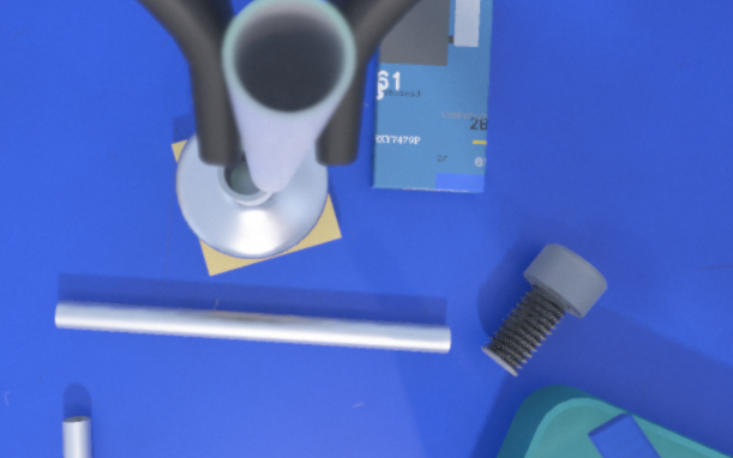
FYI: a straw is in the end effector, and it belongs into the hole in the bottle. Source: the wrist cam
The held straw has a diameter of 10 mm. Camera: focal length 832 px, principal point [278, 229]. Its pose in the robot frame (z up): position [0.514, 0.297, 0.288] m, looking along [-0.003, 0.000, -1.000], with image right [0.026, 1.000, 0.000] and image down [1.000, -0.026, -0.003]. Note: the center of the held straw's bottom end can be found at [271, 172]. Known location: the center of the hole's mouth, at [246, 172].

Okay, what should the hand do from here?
Shift the straw 6.0 mm to the left. Then push it straight in.
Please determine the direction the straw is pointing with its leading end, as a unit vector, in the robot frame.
[-0.01, -0.02, -1.00]
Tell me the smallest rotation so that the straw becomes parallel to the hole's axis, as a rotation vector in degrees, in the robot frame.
[1, 0, 0]
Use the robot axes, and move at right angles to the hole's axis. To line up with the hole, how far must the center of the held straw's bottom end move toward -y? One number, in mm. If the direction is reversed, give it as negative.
6.0
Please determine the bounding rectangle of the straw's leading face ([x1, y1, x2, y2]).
[250, 151, 291, 192]
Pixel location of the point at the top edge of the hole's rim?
[246, 149]
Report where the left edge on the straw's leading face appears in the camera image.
[250, 172]
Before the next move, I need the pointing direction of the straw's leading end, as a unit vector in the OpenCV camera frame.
[-0.02, 0.00, 1.00]
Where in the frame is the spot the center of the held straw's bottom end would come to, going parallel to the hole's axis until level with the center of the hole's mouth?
[271, 172]
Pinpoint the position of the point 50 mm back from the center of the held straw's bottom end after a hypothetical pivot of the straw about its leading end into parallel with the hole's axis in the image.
[268, 152]
